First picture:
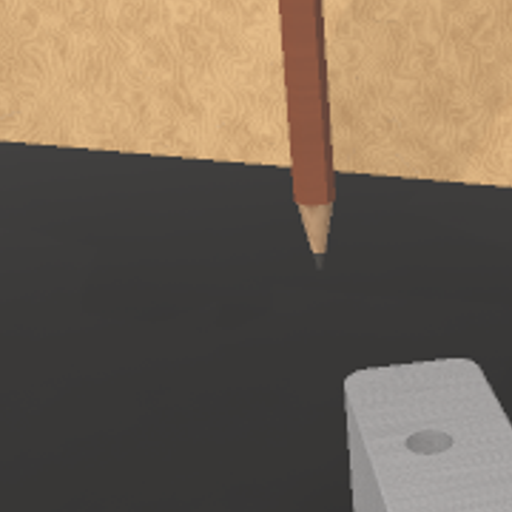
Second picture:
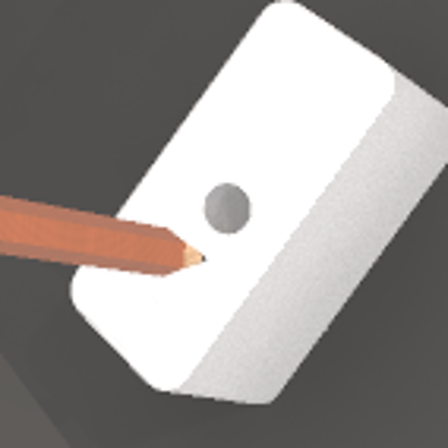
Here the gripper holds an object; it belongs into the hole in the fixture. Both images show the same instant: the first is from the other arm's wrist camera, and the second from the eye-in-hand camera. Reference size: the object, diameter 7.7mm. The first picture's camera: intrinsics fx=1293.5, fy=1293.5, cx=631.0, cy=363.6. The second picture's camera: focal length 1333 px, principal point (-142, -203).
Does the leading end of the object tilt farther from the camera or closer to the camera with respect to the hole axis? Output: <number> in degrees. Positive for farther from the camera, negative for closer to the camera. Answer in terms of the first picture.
-5

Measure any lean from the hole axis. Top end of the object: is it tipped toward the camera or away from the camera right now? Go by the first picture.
away

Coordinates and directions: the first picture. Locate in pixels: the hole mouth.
(429, 442)

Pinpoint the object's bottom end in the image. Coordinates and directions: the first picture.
(320, 268)

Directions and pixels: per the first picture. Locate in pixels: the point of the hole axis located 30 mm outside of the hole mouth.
(424, 312)

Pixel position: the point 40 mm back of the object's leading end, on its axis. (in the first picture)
(304, 58)

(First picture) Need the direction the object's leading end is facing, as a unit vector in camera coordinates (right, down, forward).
[-0.02, 0.92, 0.38]

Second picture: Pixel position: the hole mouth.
(227, 208)

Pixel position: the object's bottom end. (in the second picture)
(205, 258)

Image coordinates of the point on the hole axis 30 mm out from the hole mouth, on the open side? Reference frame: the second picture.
(161, 182)

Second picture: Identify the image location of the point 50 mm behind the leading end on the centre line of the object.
(41, 231)

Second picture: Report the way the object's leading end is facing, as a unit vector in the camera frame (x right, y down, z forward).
[0.65, 0.32, 0.69]

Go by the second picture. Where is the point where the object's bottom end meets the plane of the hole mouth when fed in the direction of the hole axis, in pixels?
(293, 287)

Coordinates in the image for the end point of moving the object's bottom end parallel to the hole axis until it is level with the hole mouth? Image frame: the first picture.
(334, 447)

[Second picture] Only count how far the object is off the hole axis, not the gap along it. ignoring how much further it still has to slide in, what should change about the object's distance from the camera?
make it farther

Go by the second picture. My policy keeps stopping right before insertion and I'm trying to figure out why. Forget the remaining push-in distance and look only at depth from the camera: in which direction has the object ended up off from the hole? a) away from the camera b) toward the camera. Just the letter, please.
b
